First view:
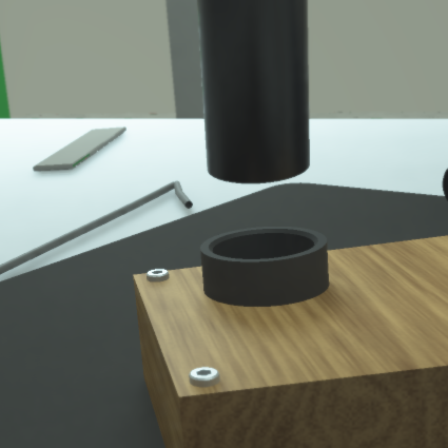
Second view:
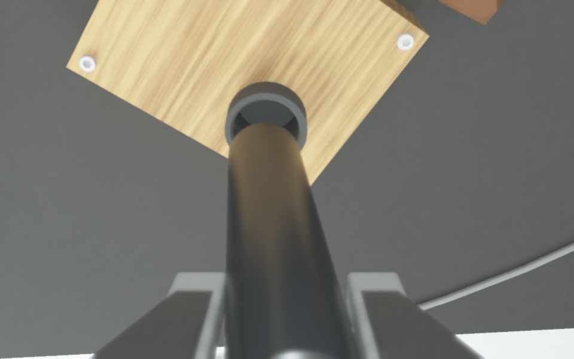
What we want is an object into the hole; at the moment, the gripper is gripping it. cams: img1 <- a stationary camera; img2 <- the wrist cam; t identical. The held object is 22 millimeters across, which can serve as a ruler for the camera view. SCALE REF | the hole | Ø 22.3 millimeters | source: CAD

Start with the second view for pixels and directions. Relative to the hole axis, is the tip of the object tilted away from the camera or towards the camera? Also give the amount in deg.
7 degrees away
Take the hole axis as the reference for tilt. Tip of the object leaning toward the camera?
No
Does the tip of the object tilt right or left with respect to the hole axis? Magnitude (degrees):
4 degrees left
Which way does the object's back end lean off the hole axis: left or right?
Right
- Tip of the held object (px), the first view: (257, 165)
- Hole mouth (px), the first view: (262, 243)
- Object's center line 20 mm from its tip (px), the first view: (254, 77)
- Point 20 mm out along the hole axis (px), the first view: (256, 156)
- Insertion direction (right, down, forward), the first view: [0.14, 0.95, 0.26]
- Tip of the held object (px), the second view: (264, 156)
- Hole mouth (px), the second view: (266, 131)
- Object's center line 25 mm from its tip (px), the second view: (268, 190)
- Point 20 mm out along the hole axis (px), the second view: (264, 160)
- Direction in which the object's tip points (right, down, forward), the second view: [-0.08, -0.40, 0.91]
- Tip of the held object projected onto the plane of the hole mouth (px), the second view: (265, 131)
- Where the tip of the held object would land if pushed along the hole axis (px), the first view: (263, 243)
